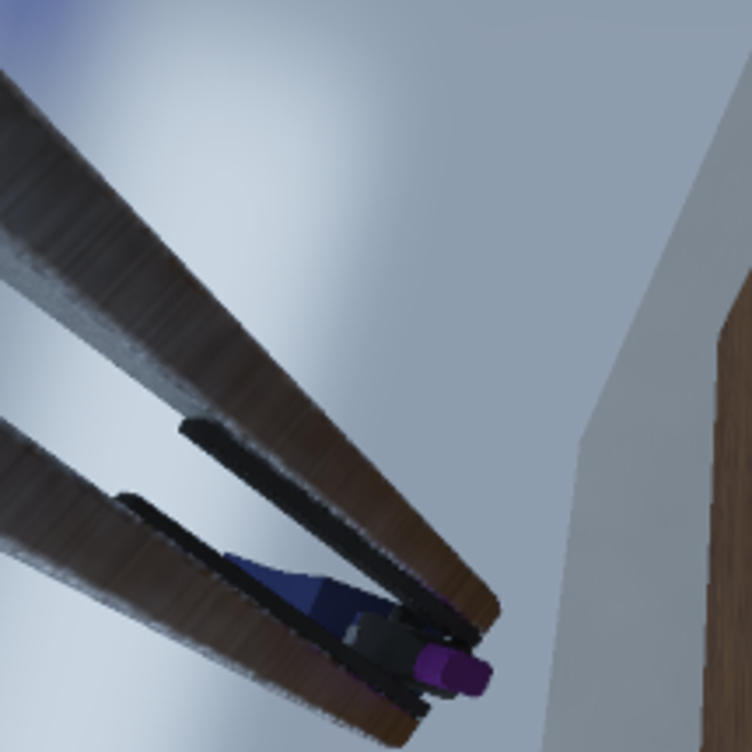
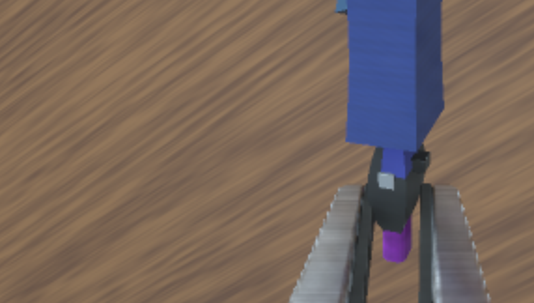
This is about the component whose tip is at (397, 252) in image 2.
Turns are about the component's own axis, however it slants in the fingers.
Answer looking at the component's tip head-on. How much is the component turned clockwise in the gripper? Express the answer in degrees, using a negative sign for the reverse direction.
-16

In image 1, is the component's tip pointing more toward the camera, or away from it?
Toward
